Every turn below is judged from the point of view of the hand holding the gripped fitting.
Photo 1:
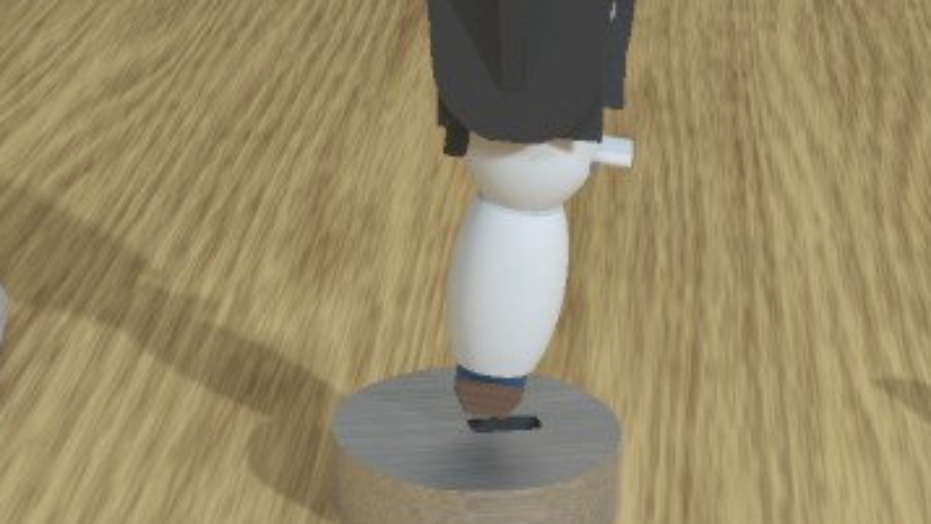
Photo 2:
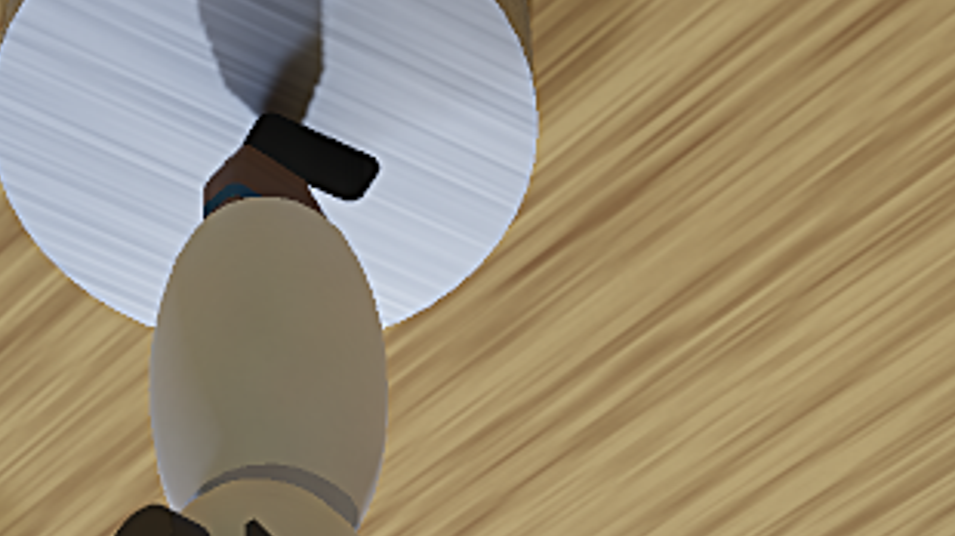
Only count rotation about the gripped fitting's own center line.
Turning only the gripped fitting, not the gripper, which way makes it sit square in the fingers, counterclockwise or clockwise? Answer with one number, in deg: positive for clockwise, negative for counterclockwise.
12
